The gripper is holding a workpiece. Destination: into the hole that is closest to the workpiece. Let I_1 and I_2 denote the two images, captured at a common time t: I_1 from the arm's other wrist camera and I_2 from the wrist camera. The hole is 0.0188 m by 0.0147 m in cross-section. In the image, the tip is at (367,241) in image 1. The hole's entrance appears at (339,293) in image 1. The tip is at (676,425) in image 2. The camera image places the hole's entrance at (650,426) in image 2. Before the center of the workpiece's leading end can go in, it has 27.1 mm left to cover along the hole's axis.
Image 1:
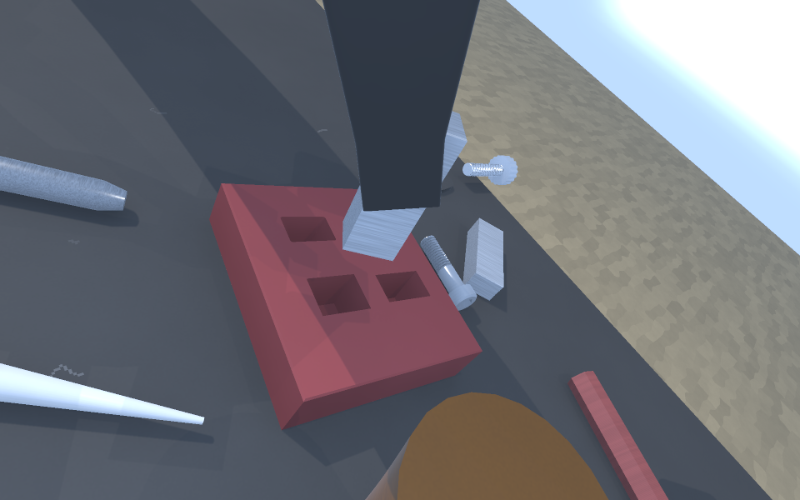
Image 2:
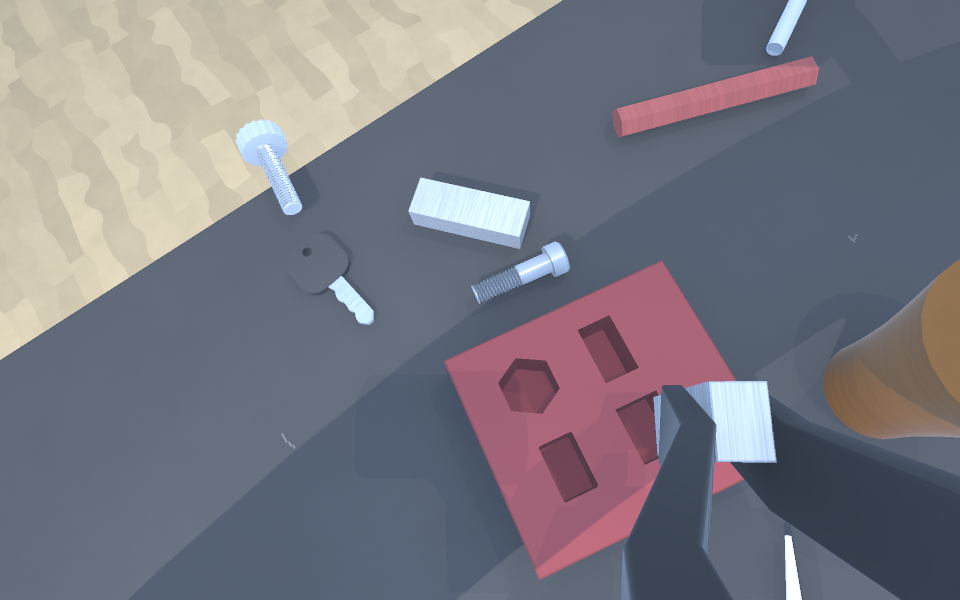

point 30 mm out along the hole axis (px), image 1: (379,234)
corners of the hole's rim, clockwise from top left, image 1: (306,278), (353,274), (371,308), (322,316)
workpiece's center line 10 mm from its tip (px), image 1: (379,218)
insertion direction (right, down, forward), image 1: [-0.47, 0.64, 0.61]
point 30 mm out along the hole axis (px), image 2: (672,414)
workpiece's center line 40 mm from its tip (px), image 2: (732,421)
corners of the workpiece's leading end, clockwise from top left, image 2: (653,397), (695,396), (700,455), (657,455)
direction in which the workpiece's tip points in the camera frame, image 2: [0.05, 0.24, 0.97]
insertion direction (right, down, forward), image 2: [0.09, 0.32, 0.94]
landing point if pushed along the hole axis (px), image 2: (655,435)
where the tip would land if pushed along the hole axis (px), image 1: (331,295)
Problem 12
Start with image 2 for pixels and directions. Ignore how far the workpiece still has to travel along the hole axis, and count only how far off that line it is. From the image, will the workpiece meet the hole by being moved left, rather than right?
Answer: Yes
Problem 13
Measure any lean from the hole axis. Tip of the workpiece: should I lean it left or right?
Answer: Right.
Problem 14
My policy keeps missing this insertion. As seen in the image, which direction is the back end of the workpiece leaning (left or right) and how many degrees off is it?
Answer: Right, 2.1 degrees
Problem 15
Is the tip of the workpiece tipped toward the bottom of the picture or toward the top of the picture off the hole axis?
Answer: up
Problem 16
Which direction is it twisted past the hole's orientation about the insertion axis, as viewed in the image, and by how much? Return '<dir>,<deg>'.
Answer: clockwise,24.6
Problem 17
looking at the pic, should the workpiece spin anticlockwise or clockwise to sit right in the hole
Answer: anticlockwise
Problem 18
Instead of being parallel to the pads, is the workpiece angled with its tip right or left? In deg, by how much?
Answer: 0.0°
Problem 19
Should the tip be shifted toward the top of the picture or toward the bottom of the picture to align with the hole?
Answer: up
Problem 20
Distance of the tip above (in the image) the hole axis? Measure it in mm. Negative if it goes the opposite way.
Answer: -2.6
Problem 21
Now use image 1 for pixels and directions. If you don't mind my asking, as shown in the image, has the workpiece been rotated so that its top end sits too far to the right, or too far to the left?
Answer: Its top end sits 3.6° too far to the left.
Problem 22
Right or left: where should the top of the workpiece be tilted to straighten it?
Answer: right
